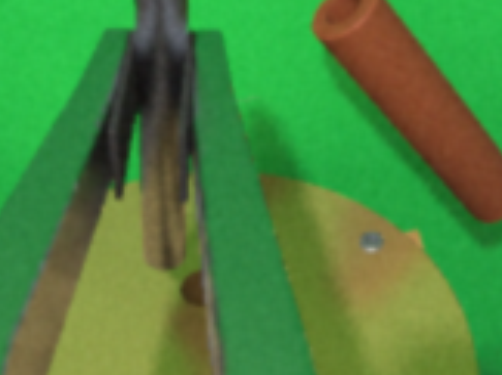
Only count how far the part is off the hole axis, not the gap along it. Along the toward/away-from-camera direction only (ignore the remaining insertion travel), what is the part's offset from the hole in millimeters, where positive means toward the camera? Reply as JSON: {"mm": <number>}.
{"mm": -1.9}
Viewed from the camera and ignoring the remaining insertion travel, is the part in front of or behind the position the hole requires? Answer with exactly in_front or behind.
behind
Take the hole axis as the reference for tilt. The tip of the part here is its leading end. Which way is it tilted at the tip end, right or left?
left
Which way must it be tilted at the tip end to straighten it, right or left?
right
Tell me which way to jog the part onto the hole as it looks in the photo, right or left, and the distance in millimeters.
Right, 5.9 millimeters
